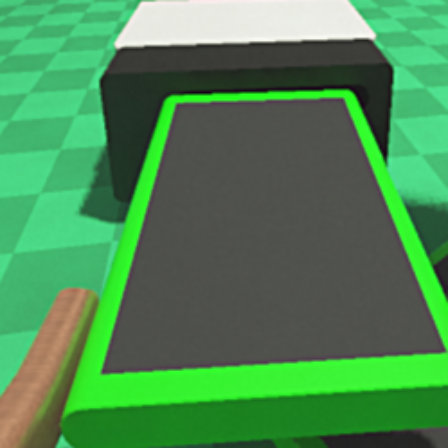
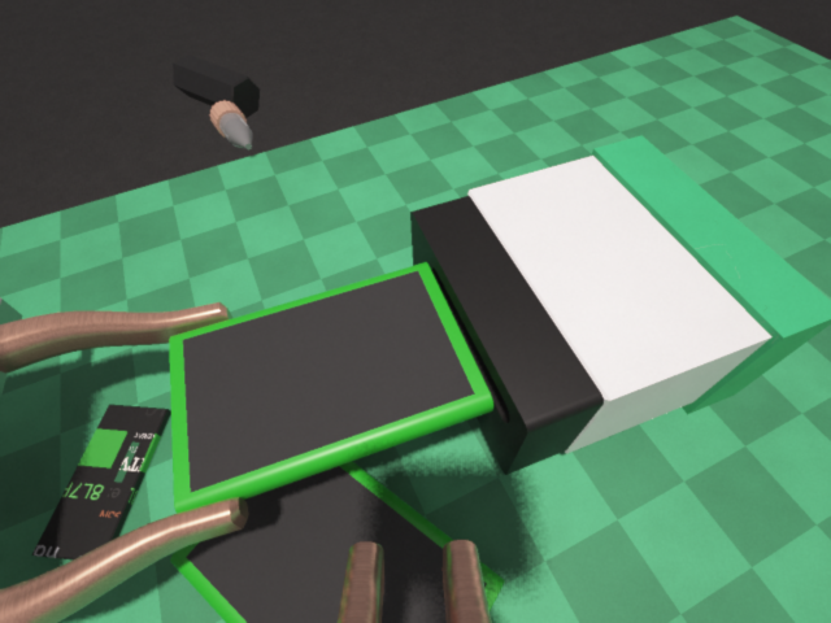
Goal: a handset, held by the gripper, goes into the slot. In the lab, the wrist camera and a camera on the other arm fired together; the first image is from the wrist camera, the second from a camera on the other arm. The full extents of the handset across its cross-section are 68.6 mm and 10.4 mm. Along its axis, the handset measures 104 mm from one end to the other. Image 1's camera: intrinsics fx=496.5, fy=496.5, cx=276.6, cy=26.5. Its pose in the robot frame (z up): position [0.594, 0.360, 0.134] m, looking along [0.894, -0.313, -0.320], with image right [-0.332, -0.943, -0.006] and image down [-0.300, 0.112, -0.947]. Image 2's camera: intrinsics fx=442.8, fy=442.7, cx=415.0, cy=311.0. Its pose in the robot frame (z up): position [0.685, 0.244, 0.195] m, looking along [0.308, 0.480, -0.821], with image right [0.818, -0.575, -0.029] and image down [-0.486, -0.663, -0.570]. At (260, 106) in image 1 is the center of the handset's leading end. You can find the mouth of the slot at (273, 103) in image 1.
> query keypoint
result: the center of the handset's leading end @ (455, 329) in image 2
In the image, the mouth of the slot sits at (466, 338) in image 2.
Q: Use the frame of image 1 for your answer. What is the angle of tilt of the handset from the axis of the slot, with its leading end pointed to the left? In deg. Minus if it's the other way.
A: -1
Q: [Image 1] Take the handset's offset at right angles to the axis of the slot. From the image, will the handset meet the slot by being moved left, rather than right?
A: No
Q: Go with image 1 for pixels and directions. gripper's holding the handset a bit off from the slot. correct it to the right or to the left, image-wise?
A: to the right
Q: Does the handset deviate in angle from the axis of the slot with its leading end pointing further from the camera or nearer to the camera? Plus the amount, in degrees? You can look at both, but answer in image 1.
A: nearer, 1 degree
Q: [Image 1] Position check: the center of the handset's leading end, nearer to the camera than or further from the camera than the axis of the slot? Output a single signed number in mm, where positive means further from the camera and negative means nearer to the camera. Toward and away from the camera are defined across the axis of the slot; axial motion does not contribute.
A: -0.8
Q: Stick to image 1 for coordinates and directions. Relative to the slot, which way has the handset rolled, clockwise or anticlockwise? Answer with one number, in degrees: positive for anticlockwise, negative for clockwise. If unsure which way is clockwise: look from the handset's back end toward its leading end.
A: 0
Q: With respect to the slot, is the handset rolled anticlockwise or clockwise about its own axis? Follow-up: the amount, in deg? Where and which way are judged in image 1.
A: 0 degrees
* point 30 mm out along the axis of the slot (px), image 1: (281, 148)
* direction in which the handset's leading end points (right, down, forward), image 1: [-0.06, -0.33, 0.94]
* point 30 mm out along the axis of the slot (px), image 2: (391, 364)
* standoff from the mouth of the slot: 2.1 mm
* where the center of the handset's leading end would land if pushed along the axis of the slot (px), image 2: (460, 328)
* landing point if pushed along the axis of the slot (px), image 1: (260, 103)
